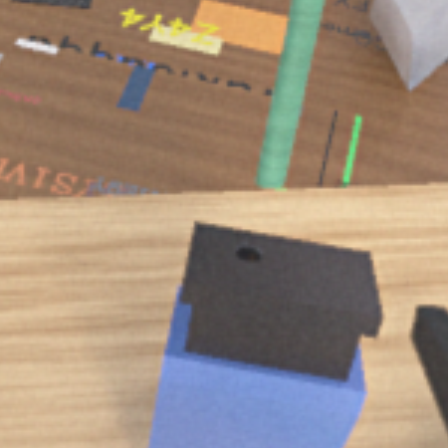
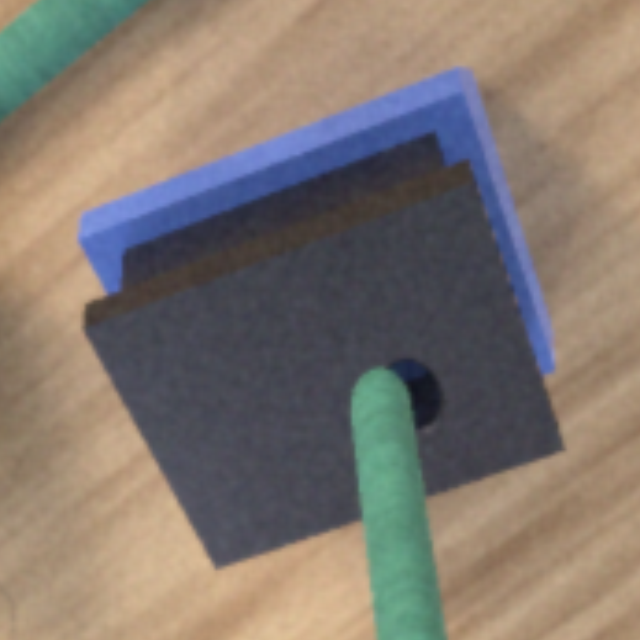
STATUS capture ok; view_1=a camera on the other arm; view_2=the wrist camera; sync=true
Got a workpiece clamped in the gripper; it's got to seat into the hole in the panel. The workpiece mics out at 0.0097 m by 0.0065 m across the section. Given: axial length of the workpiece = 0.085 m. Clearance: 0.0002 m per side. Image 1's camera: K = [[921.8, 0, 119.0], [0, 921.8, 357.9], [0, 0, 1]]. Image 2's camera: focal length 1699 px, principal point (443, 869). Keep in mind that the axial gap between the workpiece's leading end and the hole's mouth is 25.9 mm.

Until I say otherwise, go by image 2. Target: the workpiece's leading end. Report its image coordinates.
(380, 408)
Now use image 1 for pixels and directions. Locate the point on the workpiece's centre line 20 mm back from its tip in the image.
(287, 98)
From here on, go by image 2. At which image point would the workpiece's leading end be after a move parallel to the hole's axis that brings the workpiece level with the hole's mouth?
(367, 291)
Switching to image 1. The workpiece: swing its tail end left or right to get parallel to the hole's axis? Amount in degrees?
1° right
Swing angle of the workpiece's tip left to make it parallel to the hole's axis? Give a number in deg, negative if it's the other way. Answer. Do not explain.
1
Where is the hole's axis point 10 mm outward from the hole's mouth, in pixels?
(256, 218)
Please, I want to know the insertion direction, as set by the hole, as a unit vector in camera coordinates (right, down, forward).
[-0.12, 0.84, 0.53]
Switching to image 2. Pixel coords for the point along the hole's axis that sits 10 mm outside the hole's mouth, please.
(418, 441)
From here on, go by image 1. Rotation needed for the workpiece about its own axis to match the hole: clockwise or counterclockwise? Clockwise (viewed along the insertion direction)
counterclockwise
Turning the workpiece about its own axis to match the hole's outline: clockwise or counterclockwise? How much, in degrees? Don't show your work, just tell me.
19° counterclockwise
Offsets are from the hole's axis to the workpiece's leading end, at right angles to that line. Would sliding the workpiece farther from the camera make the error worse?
No
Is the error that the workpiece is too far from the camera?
No
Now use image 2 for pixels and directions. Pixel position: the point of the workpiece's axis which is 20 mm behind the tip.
(394, 515)
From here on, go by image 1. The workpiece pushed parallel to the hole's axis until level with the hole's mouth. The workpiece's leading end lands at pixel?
(248, 278)
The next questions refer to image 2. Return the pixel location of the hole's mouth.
(412, 397)
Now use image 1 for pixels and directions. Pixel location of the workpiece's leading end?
(269, 181)
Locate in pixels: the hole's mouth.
(249, 252)
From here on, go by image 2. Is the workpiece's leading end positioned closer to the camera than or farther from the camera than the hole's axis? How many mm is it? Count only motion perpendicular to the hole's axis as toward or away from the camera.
15 mm closer
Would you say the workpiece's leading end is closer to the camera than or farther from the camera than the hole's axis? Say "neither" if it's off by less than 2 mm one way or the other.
closer
